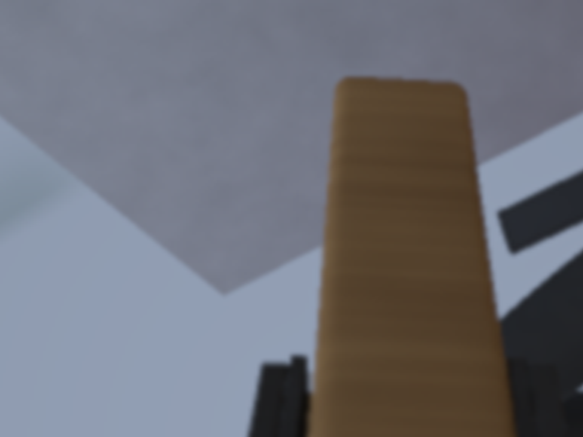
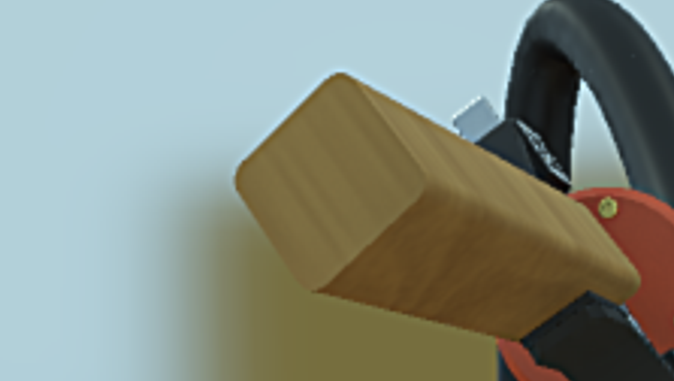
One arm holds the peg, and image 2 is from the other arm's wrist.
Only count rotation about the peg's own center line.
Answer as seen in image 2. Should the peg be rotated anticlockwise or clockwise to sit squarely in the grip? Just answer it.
Clockwise

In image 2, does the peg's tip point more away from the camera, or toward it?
Toward

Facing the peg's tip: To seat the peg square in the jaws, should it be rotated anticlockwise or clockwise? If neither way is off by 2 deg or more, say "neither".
Clockwise

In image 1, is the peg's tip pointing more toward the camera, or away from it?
Away
